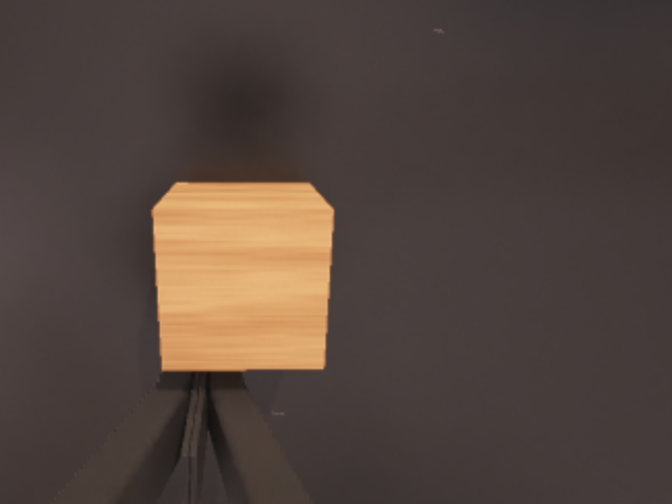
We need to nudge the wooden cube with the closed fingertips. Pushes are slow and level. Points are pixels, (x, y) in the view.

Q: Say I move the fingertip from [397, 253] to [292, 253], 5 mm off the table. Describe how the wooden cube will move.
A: It slides along with almost no turn.
